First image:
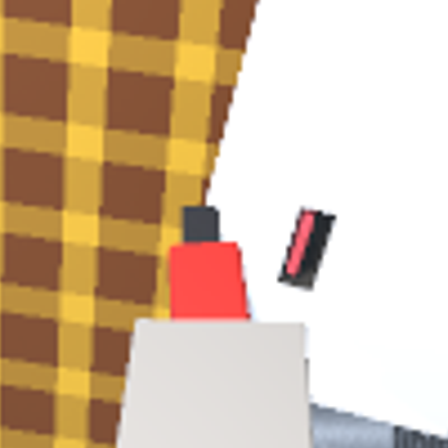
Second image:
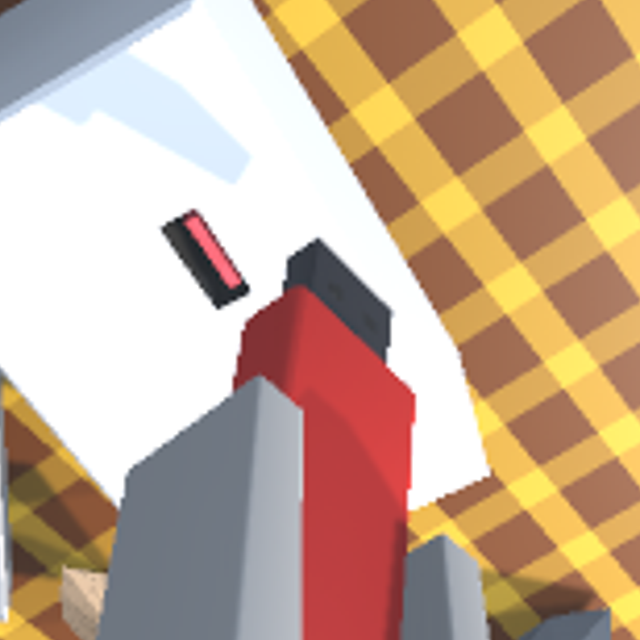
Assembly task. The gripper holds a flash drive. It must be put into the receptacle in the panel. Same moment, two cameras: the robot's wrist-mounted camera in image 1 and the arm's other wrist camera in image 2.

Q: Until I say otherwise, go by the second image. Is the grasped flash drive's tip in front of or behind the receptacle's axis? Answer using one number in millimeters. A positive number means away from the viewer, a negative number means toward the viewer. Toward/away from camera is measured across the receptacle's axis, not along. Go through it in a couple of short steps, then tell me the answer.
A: The second image: tip at [340, 283], receptacle at [206, 260]
The first image: tip at [199, 246], receptacle at [306, 249]
Let g be the gap along the axis, d the offset away from the second image's camera, and s the offset to the right in the second image
s ≈ 14.0 mm
In the second image it looks 2.8 mm out along the axis: 0.51 g + 0.86 d - 0.07 s = 2.8
In the first image it looks 1.2 mm out along the axis: 0.53 g - 0.7 d - 0.47 s = 1.2
Solving: g = 11.5 mm, d = -2.4 mm
So: -2.4
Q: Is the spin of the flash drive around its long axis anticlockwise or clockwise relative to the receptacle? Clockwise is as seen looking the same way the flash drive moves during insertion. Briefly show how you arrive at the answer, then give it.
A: Across its tip, its midline runs from [302, 245] to [377, 320]
Matched to the receptacle, that would run from [312, 239] to [367, 325]
So it's rolled about 13° anticlockwise
So: Anticlockwise
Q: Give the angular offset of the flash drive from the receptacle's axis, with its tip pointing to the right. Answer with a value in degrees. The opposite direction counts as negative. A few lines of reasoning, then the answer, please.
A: Tip at [340, 283]
30 mm back along its center line: [316, 485]
If it were straight, that would be at [370, 461]
The difference has a component of 55.7 px to the left
At about 11.06 px/mm, that's 55.7 / 11.06 = 5.0 mm
Its back end leans asin(5.0 / 30) = 10° that way, so its tip points to the right
So: +10
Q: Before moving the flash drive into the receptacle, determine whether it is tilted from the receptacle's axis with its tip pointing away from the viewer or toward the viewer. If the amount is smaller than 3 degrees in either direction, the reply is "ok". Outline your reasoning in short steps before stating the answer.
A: If it were straight, the flash drive would be seen about 32° from end-on
It's seen about 37° from end-on
Its back end leans 37 - 32 = 5° away from the viewer, so its tip points toward the viewer
So: Toward
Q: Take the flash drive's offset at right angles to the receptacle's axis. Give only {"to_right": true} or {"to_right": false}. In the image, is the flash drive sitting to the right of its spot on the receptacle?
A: {"to_right": true}
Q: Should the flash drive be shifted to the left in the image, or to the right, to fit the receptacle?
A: It should be shifted to the left.
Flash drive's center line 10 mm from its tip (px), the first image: [204, 295]
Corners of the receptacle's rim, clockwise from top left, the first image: [300, 205], [337, 215], [311, 291], [276, 282]
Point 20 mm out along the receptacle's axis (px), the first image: [295, 339]
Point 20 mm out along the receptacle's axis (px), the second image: [211, 363]
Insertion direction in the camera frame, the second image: [-0.07, -0.67, 0.74]
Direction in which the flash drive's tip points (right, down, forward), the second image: [0.09, -0.73, 0.67]
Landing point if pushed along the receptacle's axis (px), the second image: [331, 228]
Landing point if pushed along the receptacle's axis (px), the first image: [211, 199]
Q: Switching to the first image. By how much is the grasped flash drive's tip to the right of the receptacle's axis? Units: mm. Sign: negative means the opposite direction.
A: -13.4
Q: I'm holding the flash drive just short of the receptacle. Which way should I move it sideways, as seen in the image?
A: Right.
